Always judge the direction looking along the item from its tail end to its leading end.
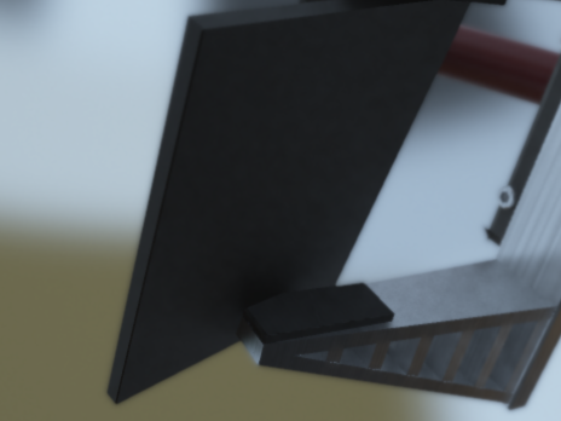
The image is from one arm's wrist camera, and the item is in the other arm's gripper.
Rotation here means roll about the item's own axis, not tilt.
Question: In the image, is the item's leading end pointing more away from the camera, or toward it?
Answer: toward
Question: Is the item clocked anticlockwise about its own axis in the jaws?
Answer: yes
